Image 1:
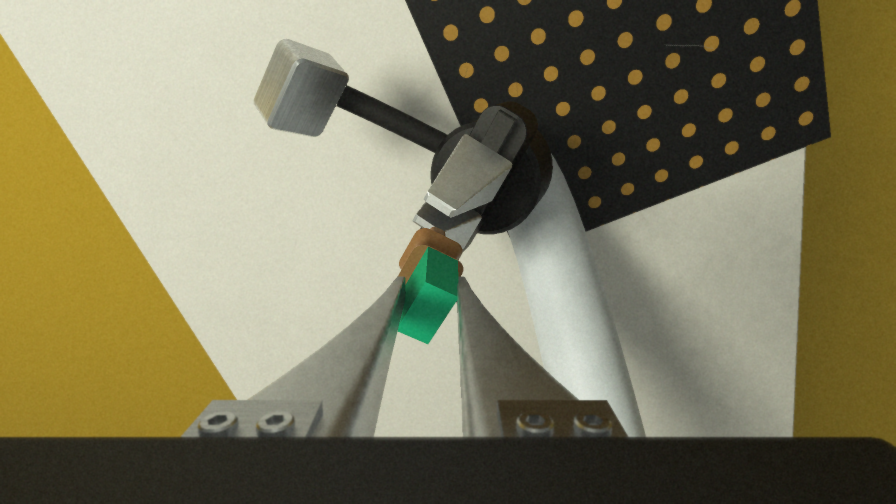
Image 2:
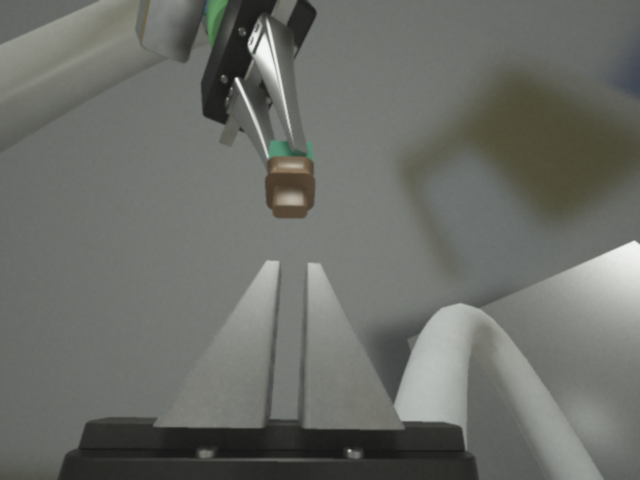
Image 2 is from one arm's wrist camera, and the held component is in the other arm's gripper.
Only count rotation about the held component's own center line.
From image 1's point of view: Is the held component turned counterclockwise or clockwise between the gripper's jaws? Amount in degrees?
clockwise, 28°
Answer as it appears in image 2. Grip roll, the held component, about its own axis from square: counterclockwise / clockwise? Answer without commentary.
counterclockwise
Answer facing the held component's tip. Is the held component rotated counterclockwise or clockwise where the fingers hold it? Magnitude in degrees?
counterclockwise, 28°
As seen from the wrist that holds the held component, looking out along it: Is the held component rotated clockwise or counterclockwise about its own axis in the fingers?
clockwise
